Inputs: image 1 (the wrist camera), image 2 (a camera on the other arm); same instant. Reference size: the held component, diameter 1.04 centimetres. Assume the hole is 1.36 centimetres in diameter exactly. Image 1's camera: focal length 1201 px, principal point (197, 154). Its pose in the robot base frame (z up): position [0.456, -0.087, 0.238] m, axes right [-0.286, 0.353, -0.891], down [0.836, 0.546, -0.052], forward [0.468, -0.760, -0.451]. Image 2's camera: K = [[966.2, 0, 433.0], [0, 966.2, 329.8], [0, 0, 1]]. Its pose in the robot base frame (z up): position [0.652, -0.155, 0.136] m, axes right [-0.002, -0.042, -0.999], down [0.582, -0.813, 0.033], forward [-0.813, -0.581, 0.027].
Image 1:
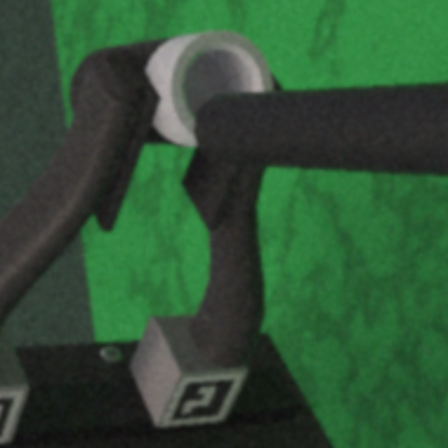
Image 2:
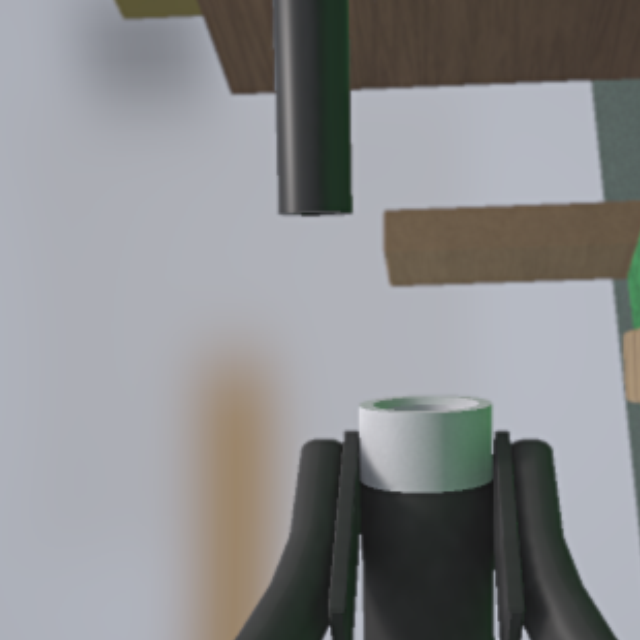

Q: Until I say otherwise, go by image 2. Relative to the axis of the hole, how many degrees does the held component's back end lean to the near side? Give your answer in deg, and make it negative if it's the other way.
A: 0
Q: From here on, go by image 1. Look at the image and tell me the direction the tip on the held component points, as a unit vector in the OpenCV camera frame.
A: [-0.47, -0.02, 0.88]
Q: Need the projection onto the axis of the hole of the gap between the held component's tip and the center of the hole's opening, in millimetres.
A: 28
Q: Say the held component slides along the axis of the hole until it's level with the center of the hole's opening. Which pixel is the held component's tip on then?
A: (142, 129)
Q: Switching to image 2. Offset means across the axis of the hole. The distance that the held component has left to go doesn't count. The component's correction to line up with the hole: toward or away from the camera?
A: Away
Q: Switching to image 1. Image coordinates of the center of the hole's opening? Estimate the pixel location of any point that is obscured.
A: (222, 88)
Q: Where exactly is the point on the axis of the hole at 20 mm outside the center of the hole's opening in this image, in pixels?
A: (285, 84)
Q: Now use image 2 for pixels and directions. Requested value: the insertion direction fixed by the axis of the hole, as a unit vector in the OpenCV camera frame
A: [0.02, 1.00, 0.06]
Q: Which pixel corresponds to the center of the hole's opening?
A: (425, 403)
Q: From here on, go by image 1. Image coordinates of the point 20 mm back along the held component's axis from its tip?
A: (300, 129)
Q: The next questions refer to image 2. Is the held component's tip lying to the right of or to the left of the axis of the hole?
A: left
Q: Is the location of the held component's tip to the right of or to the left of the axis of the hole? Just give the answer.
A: left
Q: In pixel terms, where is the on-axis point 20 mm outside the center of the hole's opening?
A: (423, 269)
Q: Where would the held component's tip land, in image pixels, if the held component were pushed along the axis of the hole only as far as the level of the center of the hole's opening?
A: (320, 412)
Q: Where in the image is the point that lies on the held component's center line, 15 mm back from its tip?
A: (313, 105)
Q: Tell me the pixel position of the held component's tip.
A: (315, 214)
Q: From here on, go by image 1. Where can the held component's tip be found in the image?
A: (225, 129)
